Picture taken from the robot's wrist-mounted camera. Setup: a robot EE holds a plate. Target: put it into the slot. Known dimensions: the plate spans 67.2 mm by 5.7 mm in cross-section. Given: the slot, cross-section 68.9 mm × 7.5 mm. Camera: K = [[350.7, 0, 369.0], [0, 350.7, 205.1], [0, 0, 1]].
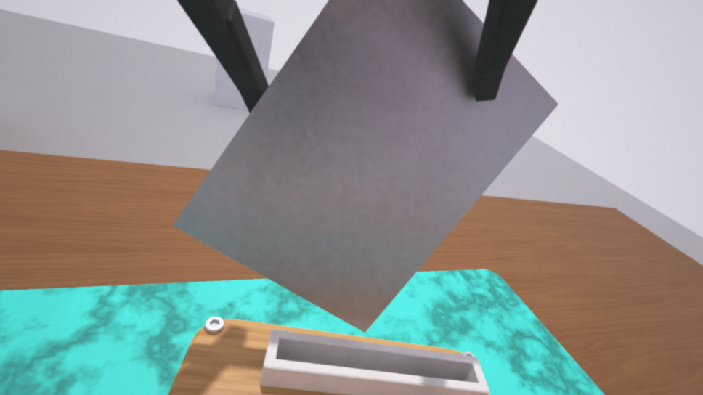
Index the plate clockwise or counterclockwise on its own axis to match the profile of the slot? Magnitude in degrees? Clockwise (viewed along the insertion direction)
1 deg counterclockwise

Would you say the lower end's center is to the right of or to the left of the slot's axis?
left

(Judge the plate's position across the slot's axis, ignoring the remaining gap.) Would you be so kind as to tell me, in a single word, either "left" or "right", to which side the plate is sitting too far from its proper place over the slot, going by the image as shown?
left

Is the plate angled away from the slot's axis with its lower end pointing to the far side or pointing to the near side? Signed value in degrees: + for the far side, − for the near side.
-20

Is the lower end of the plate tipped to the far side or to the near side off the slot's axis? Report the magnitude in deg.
20 deg to the near side

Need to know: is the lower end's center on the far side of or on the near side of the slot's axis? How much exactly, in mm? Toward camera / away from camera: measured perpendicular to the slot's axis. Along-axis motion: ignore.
0.5 mm to the far side

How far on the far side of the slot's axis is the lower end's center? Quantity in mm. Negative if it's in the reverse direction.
+0.5

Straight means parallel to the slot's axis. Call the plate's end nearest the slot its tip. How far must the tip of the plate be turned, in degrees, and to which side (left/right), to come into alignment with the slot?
19 degrees, right

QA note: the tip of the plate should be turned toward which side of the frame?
Right

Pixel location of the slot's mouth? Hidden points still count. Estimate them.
(382, 360)

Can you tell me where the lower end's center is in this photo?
(278, 280)

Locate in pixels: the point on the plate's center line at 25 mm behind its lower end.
(327, 217)

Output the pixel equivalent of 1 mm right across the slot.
3.0

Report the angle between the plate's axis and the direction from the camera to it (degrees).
64

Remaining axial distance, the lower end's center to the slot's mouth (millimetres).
18.3 mm

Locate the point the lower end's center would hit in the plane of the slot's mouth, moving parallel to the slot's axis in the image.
(270, 319)

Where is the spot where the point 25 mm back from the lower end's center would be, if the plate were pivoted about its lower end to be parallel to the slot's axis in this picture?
(293, 214)
